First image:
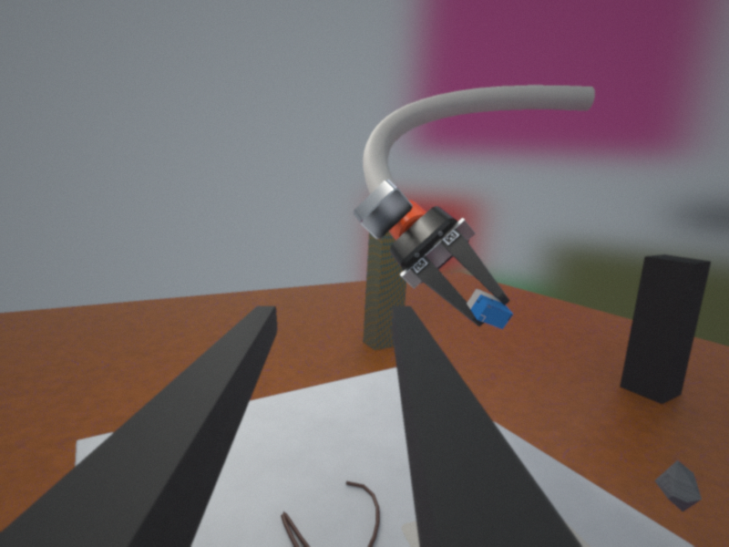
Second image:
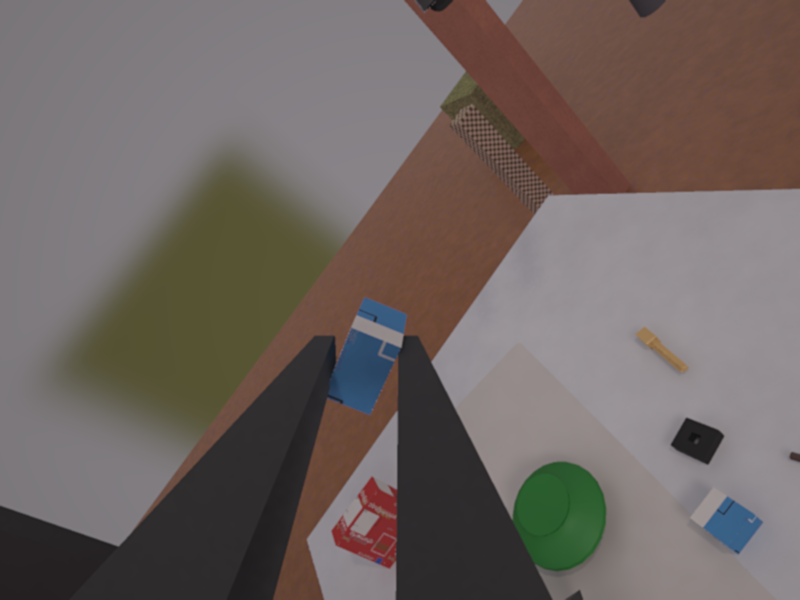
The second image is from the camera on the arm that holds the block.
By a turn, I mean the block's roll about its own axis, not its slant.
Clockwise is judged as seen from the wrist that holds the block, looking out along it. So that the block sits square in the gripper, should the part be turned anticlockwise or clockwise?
Anticlockwise
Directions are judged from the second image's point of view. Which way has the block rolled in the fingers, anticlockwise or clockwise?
Clockwise
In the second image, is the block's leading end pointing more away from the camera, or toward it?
Away
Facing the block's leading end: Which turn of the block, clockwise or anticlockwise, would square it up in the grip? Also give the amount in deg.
Clockwise, 22°
